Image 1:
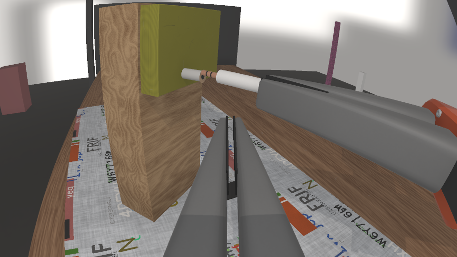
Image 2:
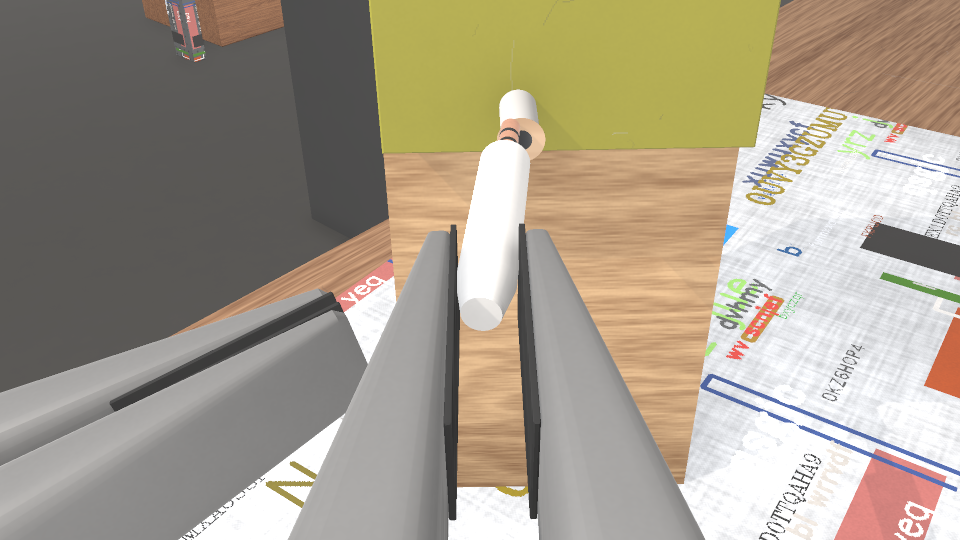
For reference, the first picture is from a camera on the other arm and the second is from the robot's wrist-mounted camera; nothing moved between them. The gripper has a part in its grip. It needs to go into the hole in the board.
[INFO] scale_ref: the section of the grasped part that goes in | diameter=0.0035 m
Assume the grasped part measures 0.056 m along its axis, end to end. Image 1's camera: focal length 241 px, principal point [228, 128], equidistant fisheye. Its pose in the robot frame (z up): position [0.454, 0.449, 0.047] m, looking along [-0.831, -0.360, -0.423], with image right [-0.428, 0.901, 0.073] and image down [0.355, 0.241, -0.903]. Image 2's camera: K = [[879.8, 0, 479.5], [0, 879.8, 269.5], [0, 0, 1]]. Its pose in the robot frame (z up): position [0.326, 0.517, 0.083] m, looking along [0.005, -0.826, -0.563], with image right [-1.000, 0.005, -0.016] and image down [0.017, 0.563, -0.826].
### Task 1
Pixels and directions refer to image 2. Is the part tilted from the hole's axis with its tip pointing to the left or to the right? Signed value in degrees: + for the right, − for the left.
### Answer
+6
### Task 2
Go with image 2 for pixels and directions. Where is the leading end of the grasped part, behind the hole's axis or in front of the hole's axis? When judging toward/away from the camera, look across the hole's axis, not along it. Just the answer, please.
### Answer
in front
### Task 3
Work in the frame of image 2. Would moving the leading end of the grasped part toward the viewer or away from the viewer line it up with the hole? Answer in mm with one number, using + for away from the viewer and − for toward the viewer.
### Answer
+3
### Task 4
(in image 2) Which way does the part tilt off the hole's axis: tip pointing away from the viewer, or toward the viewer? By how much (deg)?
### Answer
0°
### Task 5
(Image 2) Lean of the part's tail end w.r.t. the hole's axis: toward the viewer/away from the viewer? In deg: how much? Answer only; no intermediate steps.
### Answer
0°
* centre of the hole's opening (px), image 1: [202, 76]
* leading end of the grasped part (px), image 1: [201, 72]
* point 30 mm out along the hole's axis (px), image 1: [245, 83]
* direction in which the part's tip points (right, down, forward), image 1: [-0.85, -0.29, 0.44]
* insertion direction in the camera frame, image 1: [-0.90, -0.24, 0.36]
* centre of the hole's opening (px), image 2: [521, 140]
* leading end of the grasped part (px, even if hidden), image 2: [510, 126]
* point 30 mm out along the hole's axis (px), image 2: [529, 224]
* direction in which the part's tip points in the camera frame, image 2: [0.10, -0.58, 0.81]
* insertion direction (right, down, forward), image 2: [-0.01, -0.56, 0.83]
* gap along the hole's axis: 0 mm
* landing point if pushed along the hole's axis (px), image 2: [510, 125]
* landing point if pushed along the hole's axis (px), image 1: [201, 72]
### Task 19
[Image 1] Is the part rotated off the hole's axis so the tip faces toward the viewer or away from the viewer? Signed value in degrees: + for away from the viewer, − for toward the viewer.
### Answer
+6
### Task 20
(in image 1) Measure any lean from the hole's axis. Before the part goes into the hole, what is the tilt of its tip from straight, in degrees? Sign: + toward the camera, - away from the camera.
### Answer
-6°
